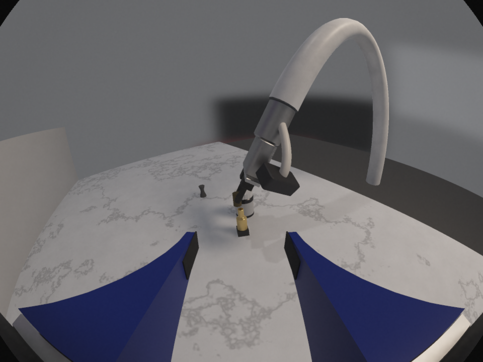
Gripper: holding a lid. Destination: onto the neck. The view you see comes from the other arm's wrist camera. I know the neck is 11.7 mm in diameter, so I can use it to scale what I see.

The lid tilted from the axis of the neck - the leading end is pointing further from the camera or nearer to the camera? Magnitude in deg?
Unclear from this view: probably between 27° nearer and 7° further. A closer look or another angle would help.
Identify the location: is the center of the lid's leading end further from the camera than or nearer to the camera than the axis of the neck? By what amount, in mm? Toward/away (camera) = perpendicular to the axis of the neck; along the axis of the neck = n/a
Unclear from this view: probably between 13 mm nearer and 4 mm further. A closer look or another angle would help.
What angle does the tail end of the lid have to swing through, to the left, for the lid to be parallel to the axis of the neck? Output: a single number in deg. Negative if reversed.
0
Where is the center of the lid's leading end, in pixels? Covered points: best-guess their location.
[237, 205]
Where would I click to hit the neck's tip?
[240, 209]
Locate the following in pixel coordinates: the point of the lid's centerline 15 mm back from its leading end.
[236, 198]
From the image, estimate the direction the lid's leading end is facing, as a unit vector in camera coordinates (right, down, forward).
[0.08, 0.94, 0.33]
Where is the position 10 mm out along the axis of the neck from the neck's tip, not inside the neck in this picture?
[240, 204]
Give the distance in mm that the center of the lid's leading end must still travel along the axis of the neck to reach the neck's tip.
8 mm
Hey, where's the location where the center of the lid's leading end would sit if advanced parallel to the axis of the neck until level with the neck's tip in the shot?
[238, 209]
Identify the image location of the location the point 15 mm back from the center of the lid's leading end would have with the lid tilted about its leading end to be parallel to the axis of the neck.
[236, 198]
